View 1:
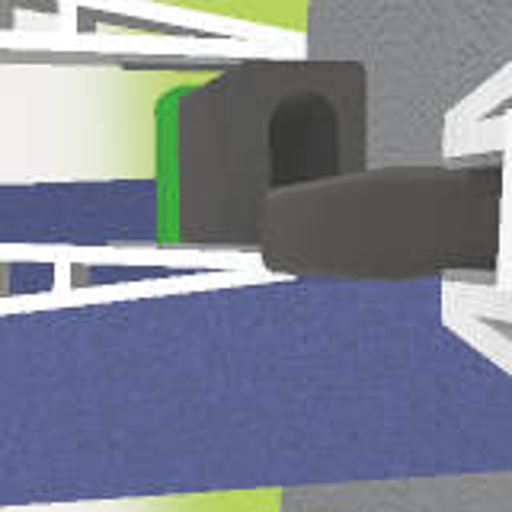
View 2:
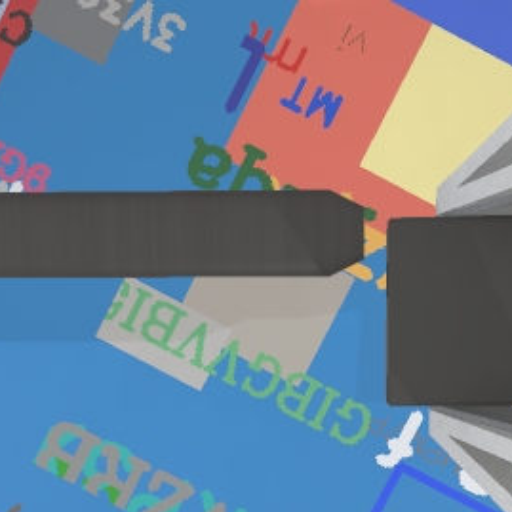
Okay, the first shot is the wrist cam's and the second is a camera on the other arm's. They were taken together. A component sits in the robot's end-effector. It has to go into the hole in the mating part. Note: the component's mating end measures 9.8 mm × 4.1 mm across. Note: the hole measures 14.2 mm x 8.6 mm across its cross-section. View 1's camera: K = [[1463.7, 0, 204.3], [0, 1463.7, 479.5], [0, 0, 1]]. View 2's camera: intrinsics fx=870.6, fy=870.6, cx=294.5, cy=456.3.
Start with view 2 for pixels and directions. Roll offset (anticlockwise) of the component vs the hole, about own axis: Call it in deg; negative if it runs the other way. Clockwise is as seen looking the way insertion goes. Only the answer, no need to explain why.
-3
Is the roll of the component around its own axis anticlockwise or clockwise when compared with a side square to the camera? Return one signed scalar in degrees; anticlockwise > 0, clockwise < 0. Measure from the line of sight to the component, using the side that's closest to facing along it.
6
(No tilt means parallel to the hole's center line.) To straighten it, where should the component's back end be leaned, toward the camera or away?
It should be leaned away from the camera.
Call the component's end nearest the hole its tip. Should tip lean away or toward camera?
toward
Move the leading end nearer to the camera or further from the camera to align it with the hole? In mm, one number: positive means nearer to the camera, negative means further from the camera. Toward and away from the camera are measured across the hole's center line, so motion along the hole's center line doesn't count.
-4.0
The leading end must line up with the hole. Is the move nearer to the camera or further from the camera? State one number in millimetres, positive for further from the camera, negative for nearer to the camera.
4.0
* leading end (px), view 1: (271, 231)
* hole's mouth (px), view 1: (304, 152)
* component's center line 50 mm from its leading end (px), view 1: (408, 223)
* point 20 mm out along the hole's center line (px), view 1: (359, 137)
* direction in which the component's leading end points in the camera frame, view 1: [-0.18, -0.15, 0.97]
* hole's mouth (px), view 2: (386, 316)
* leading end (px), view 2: (364, 233)
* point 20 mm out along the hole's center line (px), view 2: (222, 318)
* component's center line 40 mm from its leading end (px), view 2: (21, 235)
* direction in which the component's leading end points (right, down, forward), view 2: [1.00, 0.01, -0.06]
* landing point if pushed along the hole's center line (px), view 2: (387, 232)
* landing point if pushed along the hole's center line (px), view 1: (265, 231)
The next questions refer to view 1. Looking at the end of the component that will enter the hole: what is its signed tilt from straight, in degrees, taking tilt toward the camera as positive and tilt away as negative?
-2°
